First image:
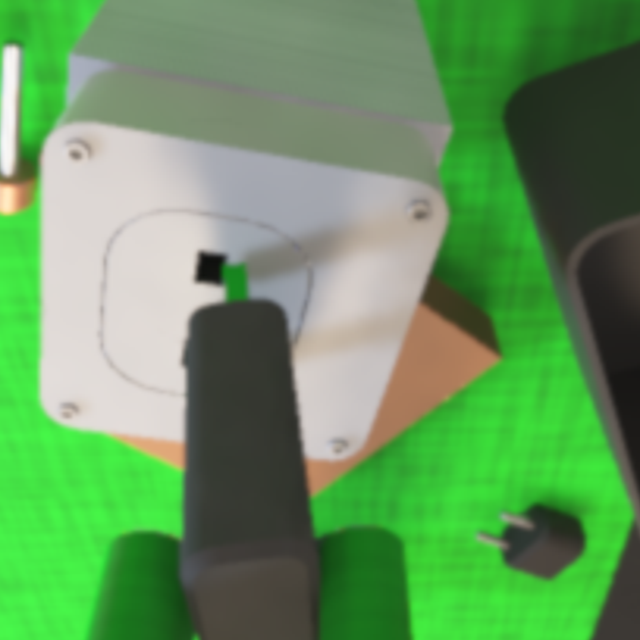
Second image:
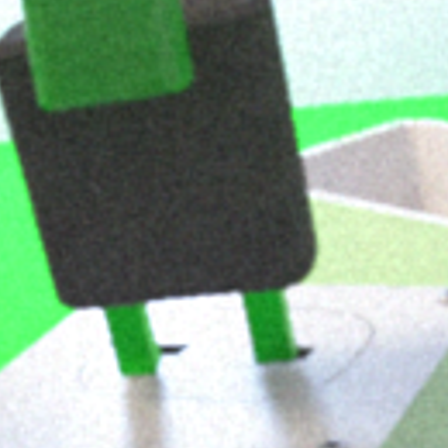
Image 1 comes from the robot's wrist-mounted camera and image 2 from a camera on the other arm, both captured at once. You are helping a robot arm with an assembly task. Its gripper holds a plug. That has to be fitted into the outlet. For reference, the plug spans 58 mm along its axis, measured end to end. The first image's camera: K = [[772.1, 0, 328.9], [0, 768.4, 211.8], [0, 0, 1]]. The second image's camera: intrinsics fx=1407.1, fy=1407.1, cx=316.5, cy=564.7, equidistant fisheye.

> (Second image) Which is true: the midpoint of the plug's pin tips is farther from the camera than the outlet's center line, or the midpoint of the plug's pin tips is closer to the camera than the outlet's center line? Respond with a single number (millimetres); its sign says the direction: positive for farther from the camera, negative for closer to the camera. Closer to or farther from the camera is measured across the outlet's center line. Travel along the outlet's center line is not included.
-7
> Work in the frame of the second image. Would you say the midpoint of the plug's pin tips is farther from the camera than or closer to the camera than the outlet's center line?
Closer
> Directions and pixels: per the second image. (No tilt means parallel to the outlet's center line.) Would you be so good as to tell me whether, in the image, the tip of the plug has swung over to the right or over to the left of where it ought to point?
It has swung 3° over to the right.
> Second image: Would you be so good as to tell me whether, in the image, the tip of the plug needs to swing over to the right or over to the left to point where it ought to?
It needs to swing 3° over to the left.
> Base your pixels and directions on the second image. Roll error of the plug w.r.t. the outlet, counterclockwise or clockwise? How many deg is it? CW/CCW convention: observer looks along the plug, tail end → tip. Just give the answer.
14° counterclockwise
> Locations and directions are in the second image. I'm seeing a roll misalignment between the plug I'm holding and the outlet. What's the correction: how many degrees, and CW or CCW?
14° CW
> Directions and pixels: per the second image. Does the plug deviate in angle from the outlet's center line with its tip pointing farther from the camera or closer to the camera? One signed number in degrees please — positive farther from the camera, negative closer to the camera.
6
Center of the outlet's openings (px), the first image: (203,313)
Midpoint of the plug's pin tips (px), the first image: (241,320)
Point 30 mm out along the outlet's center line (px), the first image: (178,446)
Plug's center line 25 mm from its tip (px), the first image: (247,428)
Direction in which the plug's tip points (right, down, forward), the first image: [-0.13, -0.58, 0.80]
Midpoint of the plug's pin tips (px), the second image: (208,365)
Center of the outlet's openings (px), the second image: (225,350)
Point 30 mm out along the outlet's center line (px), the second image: (195,172)
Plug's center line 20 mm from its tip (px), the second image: (181,251)
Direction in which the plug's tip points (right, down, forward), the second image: [0.16, 0.78, 0.61]
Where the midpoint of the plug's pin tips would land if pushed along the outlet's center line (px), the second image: (209,368)
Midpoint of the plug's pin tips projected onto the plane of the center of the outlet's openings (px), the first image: (241,317)
